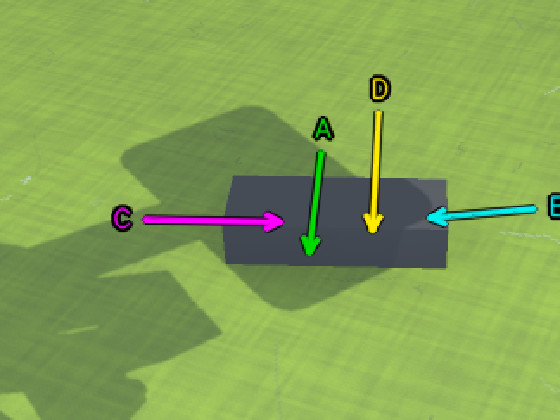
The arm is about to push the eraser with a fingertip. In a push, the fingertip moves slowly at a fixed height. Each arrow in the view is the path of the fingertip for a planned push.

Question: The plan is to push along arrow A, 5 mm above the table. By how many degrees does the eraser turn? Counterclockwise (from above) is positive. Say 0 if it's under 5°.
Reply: 40
